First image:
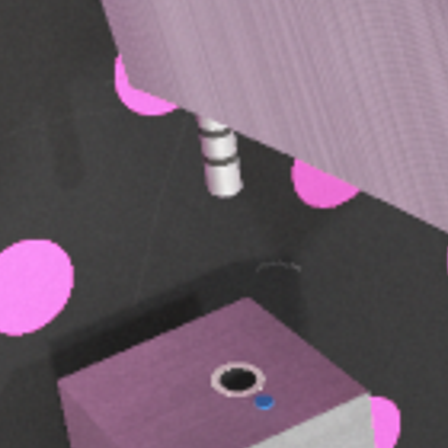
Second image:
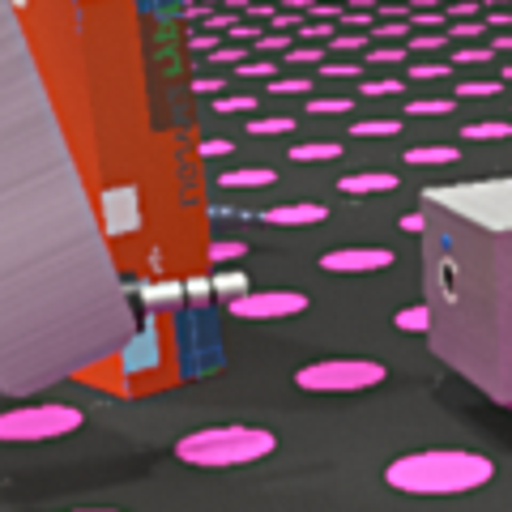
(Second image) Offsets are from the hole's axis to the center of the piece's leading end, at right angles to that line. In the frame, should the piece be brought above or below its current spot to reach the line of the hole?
Below
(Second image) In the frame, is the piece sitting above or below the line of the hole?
Above
